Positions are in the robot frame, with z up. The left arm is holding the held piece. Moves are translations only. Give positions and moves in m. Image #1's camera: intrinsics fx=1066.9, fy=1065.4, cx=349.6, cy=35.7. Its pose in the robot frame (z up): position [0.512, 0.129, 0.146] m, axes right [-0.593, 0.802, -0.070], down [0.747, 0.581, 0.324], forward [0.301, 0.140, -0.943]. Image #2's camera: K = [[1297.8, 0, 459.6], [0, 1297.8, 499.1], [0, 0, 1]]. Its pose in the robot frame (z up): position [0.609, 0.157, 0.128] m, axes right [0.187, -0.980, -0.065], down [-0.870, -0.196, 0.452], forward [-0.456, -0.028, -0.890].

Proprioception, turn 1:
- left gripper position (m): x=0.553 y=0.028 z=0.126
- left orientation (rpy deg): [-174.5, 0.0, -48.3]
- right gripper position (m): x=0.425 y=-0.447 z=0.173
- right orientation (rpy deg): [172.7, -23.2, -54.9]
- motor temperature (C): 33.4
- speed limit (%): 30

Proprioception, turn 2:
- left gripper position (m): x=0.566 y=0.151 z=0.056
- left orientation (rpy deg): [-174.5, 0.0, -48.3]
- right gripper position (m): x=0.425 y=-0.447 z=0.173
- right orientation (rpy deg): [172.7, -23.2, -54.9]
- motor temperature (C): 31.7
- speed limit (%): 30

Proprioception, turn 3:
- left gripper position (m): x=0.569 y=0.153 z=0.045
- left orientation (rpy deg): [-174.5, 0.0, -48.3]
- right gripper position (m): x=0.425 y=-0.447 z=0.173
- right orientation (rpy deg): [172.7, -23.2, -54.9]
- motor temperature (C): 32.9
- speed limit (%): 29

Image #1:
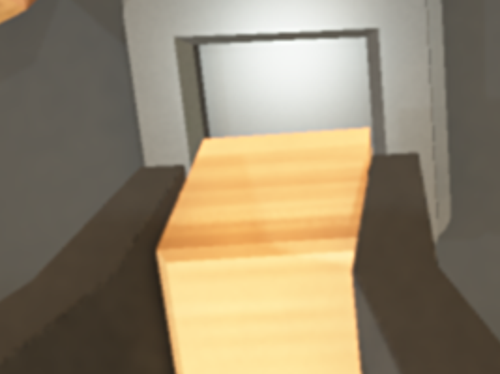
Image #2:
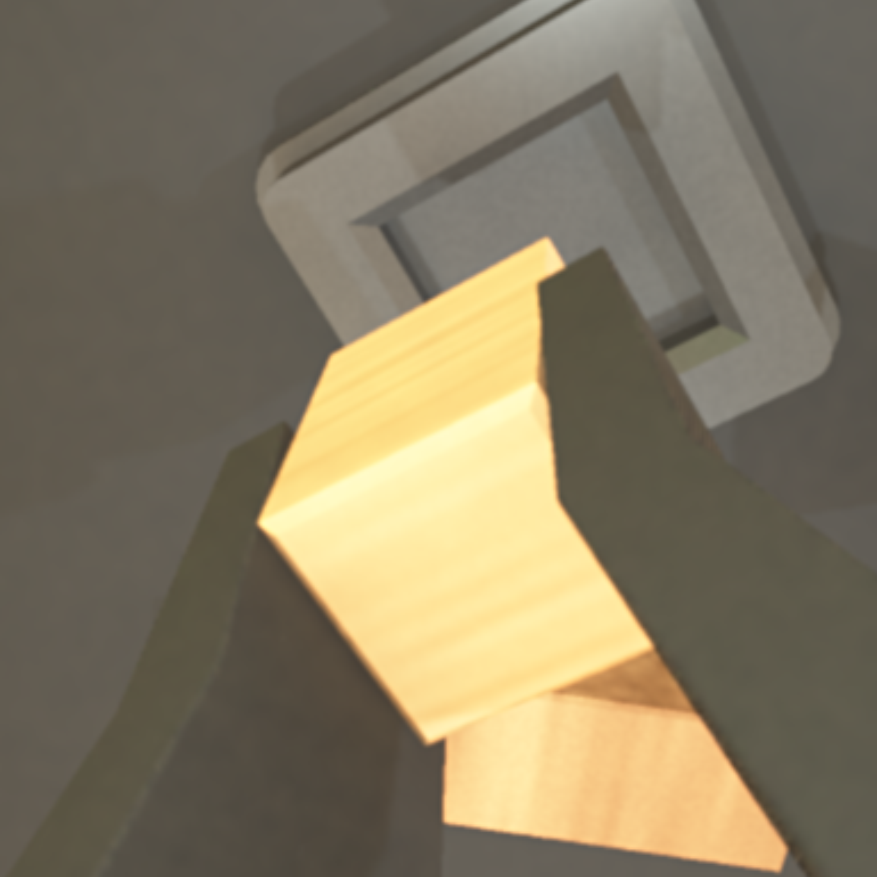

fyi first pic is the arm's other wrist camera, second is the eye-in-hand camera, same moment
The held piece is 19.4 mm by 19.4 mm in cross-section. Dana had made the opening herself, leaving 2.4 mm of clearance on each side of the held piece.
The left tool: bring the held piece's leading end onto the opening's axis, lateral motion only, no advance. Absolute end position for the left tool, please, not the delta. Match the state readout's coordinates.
x=0.572 y=0.150 z=0.045
